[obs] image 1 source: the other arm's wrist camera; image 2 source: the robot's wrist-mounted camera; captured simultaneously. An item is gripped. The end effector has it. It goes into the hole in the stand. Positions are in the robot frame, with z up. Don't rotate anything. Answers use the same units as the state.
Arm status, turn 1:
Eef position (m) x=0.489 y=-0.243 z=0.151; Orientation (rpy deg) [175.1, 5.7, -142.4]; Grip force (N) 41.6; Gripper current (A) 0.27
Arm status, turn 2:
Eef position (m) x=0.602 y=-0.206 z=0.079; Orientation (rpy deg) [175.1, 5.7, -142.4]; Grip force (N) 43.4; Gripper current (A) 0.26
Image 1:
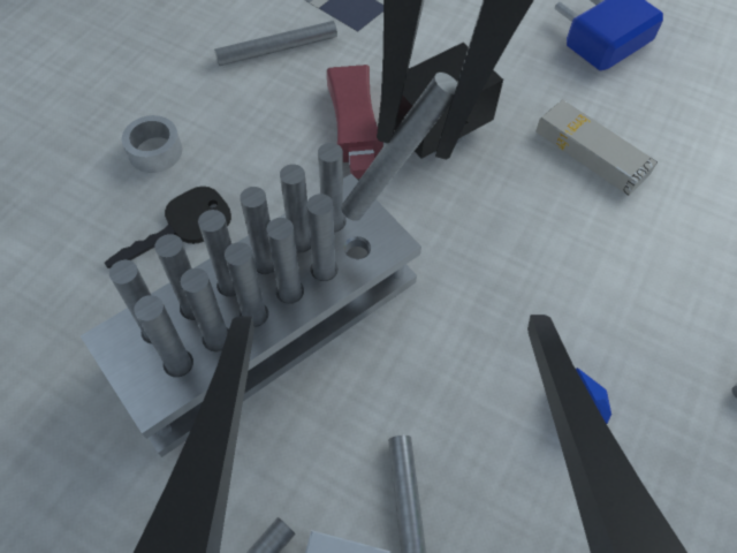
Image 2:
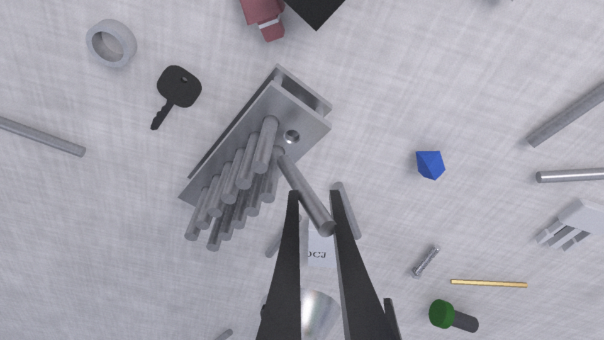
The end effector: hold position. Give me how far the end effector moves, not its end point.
x=0.000 y=0.000 z=0.000
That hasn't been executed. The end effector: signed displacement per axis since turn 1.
x=0.113 y=0.037 z=-0.072
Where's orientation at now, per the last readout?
[175.1, 5.7, -142.4]
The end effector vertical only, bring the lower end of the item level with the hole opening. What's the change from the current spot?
x=0.000 y=0.000 z=-0.022
